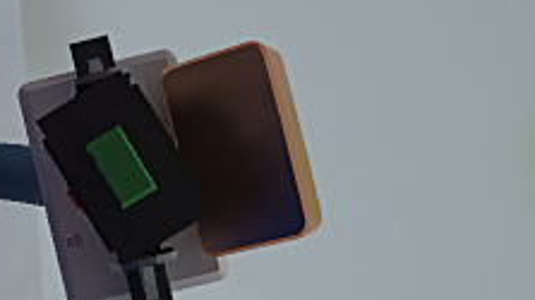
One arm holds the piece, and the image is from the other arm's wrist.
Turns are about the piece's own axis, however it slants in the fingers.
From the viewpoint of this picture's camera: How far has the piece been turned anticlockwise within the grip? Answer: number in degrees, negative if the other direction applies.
17

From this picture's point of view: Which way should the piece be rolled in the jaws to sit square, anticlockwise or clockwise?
clockwise

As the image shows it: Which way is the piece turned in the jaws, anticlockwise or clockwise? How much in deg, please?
anticlockwise, 17°

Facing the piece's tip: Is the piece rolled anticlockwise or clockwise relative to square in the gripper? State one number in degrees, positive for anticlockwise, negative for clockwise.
17
